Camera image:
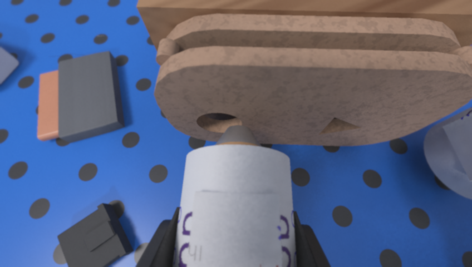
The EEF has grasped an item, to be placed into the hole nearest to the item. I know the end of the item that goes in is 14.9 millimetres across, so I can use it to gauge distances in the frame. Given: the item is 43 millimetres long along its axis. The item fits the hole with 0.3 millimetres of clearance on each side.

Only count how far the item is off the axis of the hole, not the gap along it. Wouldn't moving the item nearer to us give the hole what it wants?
No

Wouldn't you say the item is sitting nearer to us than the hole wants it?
Yes

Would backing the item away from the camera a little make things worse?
No

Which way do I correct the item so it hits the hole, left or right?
left

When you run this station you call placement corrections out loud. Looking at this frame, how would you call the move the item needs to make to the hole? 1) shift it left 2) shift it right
1
